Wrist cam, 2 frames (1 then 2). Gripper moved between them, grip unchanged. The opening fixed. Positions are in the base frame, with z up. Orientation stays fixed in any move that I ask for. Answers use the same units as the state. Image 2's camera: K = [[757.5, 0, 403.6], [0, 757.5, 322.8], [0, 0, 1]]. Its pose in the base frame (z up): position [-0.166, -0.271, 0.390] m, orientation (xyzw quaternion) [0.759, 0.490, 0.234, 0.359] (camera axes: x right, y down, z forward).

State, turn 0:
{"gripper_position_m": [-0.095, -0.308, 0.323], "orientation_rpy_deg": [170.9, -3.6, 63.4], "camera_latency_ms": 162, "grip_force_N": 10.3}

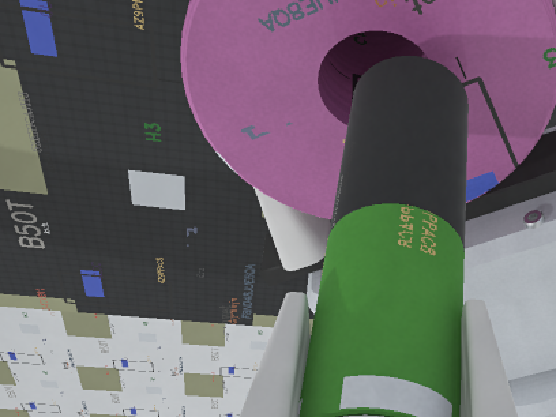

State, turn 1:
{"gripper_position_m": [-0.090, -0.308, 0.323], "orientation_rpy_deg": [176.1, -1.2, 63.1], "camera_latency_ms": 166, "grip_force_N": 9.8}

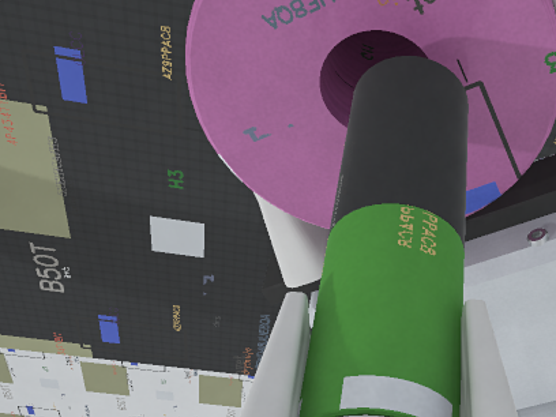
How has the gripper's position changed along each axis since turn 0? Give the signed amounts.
[0.005, 0.000, 0.000]
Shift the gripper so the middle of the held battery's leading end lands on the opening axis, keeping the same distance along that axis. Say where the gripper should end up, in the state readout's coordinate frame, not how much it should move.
[-0.093, -0.314, 0.323]
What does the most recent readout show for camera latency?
166 ms
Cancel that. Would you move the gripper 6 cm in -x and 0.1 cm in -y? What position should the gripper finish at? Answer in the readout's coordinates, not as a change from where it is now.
[-0.150, -0.309, 0.323]
